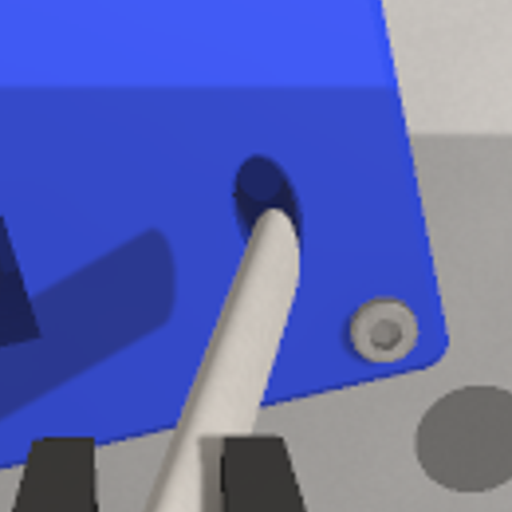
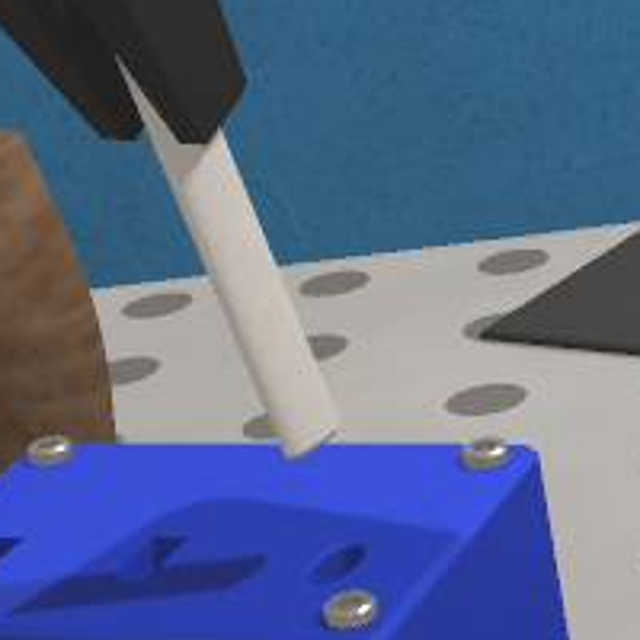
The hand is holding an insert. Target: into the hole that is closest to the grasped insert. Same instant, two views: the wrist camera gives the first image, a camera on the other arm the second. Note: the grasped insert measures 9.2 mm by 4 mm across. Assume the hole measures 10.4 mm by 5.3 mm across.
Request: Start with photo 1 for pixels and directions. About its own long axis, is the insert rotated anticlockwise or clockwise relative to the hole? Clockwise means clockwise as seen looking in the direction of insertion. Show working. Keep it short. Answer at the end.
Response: Across its leading end, its midline runs from (257, 260) to (291, 262)
Matched to the hole, that would run from (257, 264) to (291, 258)
So it's rolled about 14° clockwise
Answer: clockwise

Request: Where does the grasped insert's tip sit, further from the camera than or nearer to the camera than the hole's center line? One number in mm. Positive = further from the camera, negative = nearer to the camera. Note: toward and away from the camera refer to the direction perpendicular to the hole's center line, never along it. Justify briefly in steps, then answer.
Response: Photo 1: leading end at (274, 261), hole at (266, 216)
Photo 2: leading end at (314, 444), hole at (335, 562)
Let g be the gap along the axis, d the offset away from photo 1's camera, and s the offset to the right in photo 1
s ≈ 0.0 mm
In photo 1 it looks 3.6 mm out along the axis: 0.34 g + 0.94 d = 3.6
In photo 2 it looks 13.1 mm out along the axis: 0.92 g - 0.34 d - 0.21 s = 13.1
Solving: g = 13.8 mm, d = -1.2 mm
Answer: -1.2
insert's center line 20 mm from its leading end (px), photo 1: (234, 376)
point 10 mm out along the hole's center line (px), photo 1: (274, 257)
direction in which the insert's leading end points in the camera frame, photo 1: [0.19, -0.50, 0.84]
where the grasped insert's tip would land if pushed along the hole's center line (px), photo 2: (339, 558)
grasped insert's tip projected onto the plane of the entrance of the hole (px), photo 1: (263, 203)

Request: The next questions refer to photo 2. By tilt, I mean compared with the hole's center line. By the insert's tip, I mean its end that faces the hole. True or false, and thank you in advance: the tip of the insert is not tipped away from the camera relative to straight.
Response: True

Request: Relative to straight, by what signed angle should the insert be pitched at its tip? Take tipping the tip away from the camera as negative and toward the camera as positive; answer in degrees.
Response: -6°
